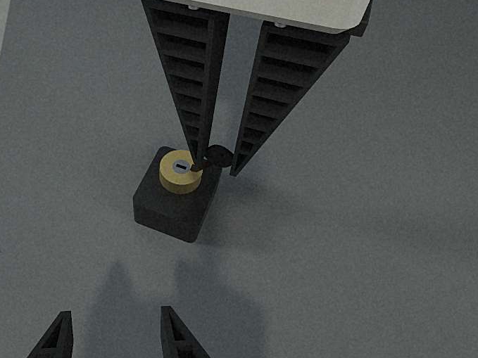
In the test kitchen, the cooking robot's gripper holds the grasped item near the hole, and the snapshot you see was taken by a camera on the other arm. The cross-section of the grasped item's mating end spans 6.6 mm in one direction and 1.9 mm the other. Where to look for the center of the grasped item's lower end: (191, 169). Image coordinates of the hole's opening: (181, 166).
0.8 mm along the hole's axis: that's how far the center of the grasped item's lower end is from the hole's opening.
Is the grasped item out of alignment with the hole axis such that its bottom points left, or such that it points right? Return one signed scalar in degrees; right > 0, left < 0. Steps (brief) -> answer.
Bottom at (191, 169)
30 mm back along its center line: (216, 157)
If it were straight, that would be at (195, 141)
The difference has a component of 23.1 px right
At about 1.58 px/mm, that's 23.1 / 1.58 = 14.6 mm
Its upper end leans asin(14.6 / 30) = 29° that way, so its bottom points left
Answer: -29
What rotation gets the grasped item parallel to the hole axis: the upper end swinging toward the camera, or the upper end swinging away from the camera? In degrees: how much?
away, 15°
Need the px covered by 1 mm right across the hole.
1.4
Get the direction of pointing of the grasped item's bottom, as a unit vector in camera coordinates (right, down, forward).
[-0.45, 0.16, 0.88]
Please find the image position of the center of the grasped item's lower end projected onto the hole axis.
(181, 166)
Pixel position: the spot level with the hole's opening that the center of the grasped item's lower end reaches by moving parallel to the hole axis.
(191, 170)
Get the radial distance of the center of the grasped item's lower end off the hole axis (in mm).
7.5 mm
